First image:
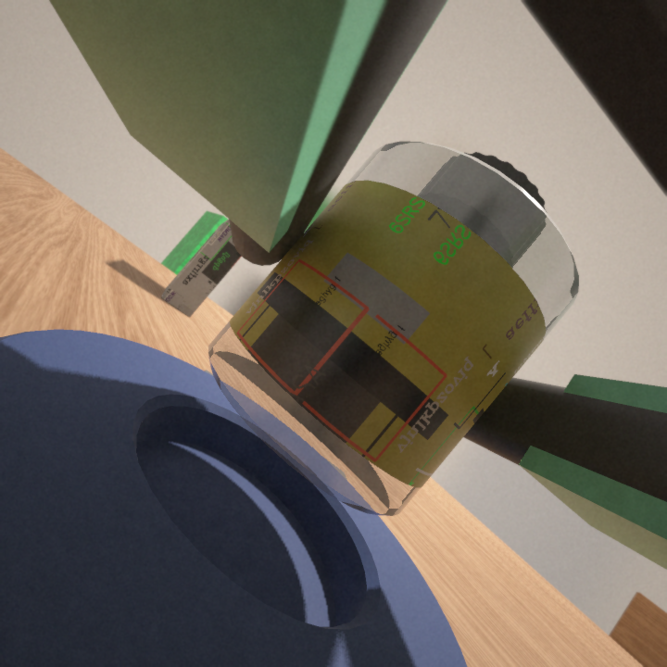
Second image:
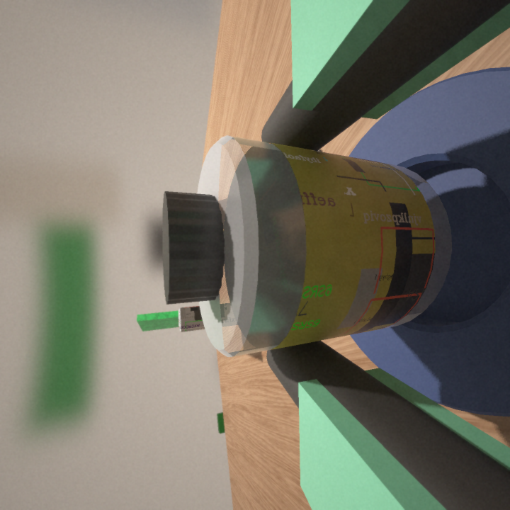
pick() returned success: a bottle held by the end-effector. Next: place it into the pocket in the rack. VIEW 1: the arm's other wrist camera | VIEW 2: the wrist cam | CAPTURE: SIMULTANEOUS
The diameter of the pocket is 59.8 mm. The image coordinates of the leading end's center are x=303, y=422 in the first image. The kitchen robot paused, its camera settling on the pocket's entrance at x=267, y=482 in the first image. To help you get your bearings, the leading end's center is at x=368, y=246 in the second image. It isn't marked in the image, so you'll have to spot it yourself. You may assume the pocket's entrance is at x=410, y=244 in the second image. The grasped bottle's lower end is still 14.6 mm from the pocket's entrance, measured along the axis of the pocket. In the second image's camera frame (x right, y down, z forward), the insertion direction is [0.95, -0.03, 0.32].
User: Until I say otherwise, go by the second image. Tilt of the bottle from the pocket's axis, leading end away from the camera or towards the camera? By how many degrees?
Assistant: 4° away
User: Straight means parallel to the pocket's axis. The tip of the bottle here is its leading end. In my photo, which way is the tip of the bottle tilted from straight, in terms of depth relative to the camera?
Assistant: Away from the camera
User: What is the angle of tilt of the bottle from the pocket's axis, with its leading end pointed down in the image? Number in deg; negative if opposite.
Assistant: +1
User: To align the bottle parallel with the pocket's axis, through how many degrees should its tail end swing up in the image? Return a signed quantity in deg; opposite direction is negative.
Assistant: -1
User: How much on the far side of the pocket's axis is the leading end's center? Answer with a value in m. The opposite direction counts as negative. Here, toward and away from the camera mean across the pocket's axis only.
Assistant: +0.0056
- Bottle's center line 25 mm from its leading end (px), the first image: x=368, y=345
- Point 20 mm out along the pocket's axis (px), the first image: x=322, y=412
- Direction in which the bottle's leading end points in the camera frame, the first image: [-0.64, 0.76, -0.02]
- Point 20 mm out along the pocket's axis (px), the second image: x=367, y=245
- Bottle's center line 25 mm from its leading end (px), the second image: x=313, y=247
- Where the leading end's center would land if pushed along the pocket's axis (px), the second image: x=397, y=245
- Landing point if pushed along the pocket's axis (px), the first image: x=265, y=470
